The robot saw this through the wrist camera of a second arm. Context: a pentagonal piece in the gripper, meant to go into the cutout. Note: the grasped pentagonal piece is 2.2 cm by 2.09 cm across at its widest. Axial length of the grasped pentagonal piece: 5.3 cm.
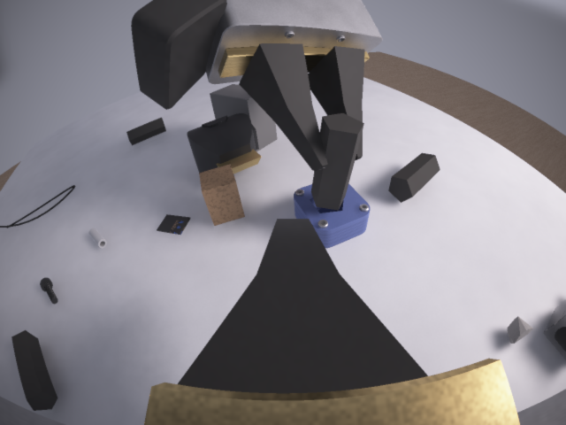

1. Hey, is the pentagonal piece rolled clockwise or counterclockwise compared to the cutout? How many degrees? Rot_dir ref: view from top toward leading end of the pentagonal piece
clockwise, 14°

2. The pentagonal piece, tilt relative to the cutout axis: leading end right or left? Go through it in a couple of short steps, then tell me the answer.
Leading end at (327,197)
50 mm back along its center line: (342,127)
If it were straight, that would be at (329,124)
The difference has a component of 13.2 px right
At about 1.96 px/mm, that's 13.2 / 1.96 = 6.7 mm
Its top leans asin(6.7 / 50) = 8° that way, so its leading end points left
So: left

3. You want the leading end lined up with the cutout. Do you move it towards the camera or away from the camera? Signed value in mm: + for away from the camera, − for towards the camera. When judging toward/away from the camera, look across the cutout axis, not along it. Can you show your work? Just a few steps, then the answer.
Leading end at (327,197), cutout at (328,201)
Gap along the axis ≈ 6.5 mm
Pushed straight in, it lands at (327,205)
Its miss has a component of 4.0 px towards the camera
Scale that way ≈ 1.04 px/mm
Offset = 4.0 / 1.04 = 3.8 mm
So: 3.8

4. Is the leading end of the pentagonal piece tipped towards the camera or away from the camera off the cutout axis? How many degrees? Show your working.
Leading end at (327,197)
50 mm back along its center line: (342,127)
If it were straight, that would be at (329,124)
The difference has a component of 1.7 px towards the camera
At about 0.83 px/mm, that's 1.7 / 0.83 = 2.0 mm
Its top leans asin(2.0 / 50) = 2° that way, so its leading end points away from the camera
So: away, 2°

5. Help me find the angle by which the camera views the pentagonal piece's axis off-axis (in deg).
47°

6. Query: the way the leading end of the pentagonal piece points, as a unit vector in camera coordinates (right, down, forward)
[-0.04, 0.68, 0.74]

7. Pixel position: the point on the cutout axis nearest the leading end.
(328,193)
